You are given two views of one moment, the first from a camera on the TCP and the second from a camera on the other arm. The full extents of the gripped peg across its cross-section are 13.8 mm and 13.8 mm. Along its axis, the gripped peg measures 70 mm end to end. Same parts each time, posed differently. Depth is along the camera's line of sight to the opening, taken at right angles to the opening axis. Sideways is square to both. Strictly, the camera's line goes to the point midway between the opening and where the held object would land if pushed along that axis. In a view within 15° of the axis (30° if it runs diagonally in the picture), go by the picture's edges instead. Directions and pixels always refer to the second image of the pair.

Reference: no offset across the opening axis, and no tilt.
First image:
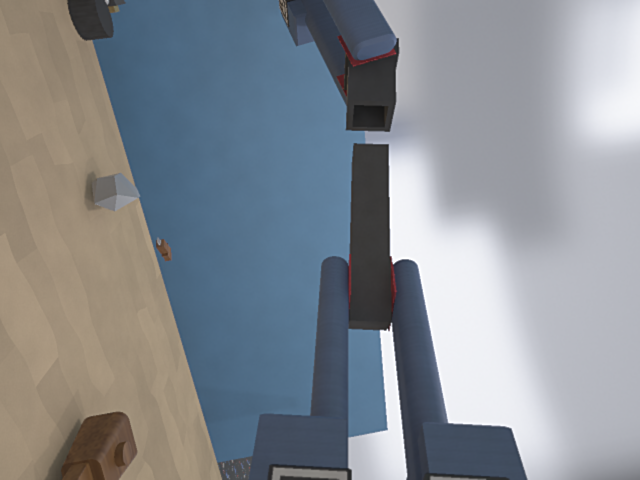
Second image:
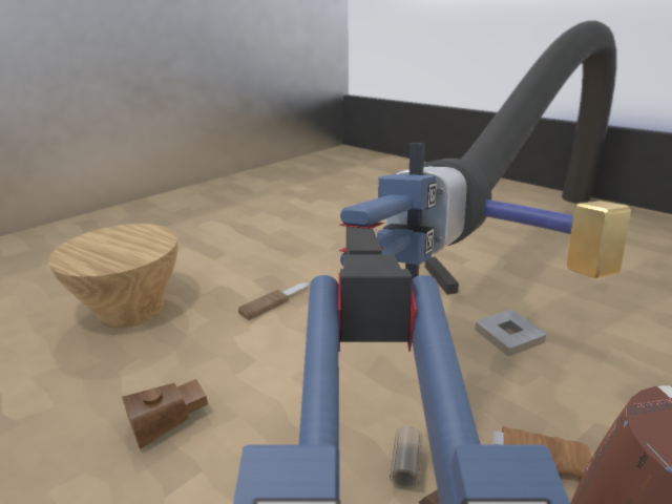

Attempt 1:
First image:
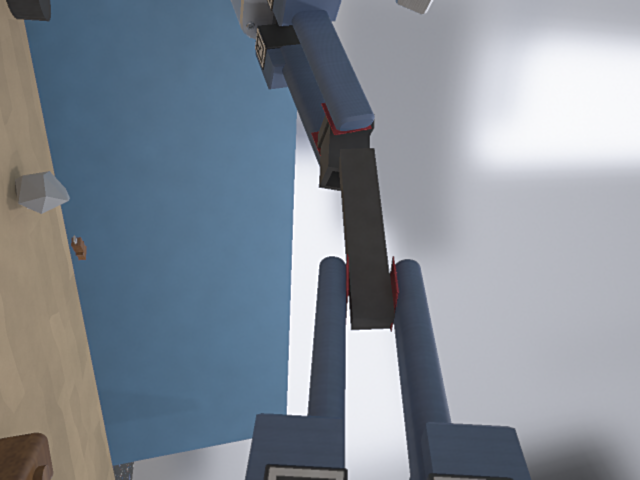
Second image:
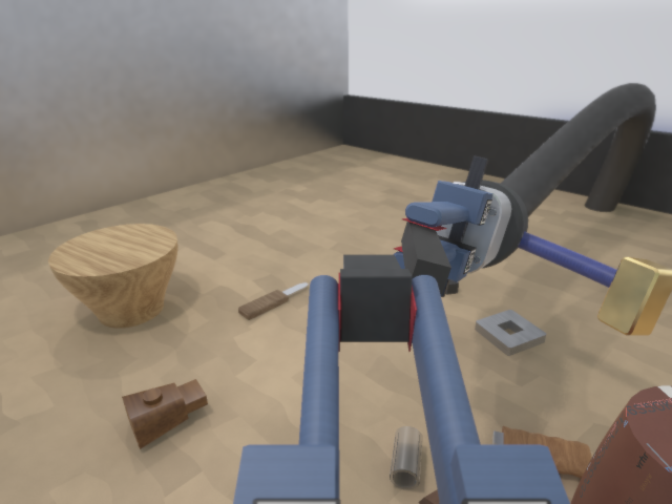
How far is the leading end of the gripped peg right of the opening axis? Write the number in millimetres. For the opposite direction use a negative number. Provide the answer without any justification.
21.9

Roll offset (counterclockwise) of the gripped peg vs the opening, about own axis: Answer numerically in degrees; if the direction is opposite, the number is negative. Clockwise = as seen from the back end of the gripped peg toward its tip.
14

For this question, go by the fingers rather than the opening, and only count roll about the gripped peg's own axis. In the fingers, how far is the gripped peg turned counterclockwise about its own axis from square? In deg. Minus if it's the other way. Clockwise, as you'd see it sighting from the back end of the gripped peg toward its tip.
0
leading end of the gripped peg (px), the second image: [429, 278]
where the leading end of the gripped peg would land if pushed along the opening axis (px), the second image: [431, 282]
